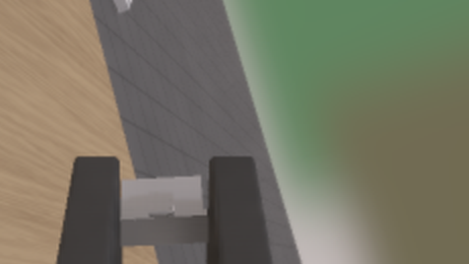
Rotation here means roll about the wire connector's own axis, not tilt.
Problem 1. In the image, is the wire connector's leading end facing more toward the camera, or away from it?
away

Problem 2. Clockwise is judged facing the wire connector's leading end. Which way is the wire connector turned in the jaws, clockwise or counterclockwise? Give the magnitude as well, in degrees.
clockwise, 3°

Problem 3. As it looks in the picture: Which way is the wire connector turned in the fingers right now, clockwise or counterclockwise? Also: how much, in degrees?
counterclockwise, 3°
